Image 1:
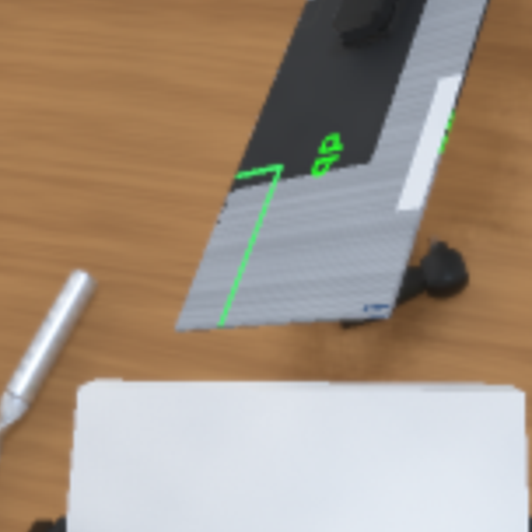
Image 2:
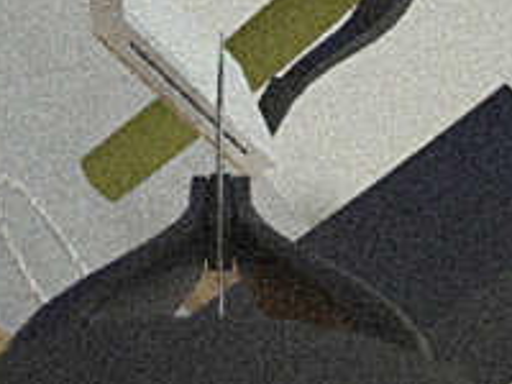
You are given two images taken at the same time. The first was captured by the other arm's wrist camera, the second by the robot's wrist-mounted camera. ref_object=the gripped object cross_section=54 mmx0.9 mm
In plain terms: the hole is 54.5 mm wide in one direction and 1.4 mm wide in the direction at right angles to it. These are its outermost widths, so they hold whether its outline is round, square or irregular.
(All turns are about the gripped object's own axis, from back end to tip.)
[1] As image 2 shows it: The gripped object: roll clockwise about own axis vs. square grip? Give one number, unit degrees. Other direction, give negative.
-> 0.0
